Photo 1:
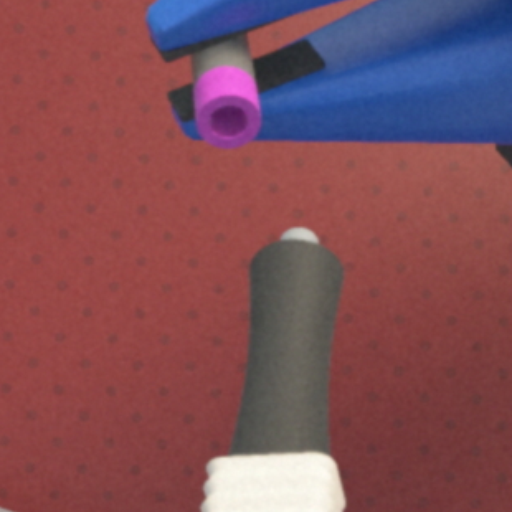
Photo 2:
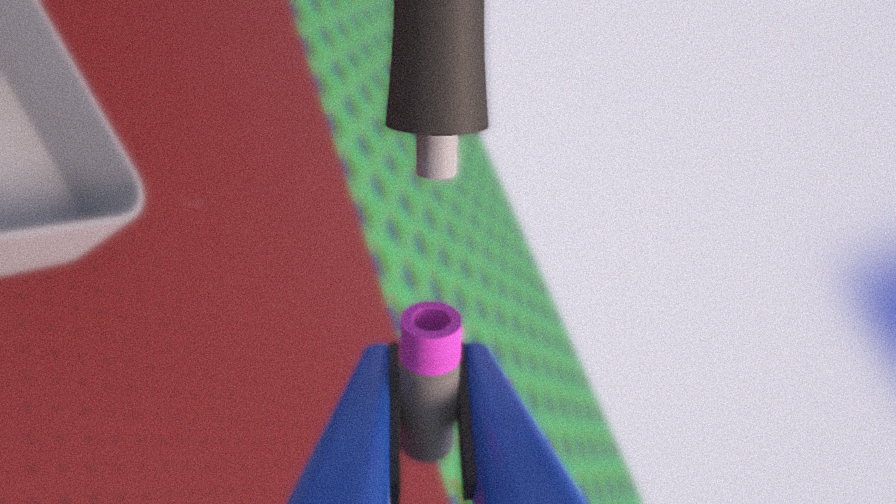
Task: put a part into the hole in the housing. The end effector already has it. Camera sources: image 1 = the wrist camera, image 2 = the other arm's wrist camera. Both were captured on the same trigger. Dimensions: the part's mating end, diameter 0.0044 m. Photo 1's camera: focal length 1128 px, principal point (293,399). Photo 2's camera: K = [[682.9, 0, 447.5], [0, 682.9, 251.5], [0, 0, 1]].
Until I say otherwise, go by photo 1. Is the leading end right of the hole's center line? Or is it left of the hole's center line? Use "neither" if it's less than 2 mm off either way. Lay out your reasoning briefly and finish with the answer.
Leading end at (299,241), hole at (229,122)
Gap along the axis ≈ 23.8 mm
Pushed straight in, it lands at (277,116)
Its miss has a component of 49.0 px right
Scale that way ≈ 7.82 px/mm
Offset = 49.0 / 7.82 = 6.3 mm
=> right
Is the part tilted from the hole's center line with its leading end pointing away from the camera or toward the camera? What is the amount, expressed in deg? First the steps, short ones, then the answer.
If it were straight, the part would be seen about 42° from end-on
It's seen about 44° from end-on
Its back end leans 44 - 42 = 2° away from the camera, so its leading end points toward the camera
=> toward, 2 deg
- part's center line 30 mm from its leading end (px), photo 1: (279,455)
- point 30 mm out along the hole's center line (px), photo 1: (250,285)
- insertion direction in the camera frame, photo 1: [-0.11, -0.76, 0.64]
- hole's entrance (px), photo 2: (431,318)
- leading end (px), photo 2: (436,174)
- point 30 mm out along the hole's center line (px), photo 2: (440,97)
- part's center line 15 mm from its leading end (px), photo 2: (438,23)
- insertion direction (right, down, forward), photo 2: [-0.04, 0.85, 0.53]
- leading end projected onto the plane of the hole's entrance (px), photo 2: (429,349)
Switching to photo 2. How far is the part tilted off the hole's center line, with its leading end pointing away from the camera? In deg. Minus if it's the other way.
-11
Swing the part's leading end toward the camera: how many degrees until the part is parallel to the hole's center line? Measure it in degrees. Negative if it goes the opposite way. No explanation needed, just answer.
-11
